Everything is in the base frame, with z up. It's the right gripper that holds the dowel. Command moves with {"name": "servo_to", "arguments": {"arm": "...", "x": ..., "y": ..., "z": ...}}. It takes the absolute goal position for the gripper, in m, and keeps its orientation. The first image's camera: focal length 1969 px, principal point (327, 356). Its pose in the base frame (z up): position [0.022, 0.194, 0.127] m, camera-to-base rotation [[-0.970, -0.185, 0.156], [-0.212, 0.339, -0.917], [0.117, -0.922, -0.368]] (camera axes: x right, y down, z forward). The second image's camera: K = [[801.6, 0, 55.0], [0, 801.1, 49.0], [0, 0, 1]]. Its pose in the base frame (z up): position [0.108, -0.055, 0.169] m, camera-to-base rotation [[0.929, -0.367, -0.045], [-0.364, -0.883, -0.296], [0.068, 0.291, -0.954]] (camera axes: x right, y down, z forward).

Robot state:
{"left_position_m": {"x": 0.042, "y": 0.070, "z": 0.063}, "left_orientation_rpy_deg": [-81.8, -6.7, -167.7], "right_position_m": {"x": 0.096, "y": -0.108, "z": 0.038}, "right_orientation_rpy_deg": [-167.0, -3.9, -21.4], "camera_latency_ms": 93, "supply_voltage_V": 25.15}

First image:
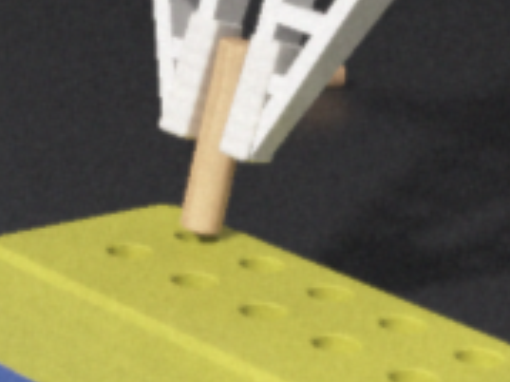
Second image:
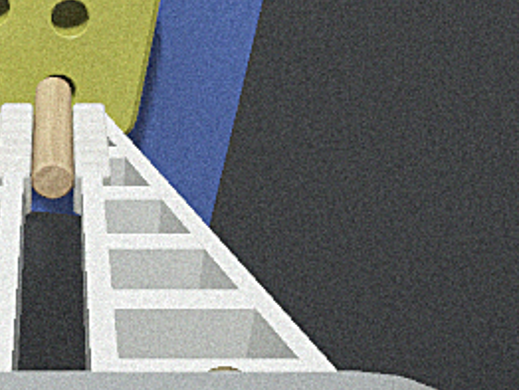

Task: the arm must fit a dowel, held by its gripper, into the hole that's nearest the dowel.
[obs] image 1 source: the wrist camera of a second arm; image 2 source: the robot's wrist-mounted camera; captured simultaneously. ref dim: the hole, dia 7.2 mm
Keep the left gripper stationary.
{"name": "servo_to", "arguments": {"arm": "left", "x": 0.042, "y": 0.070, "z": 0.063}}
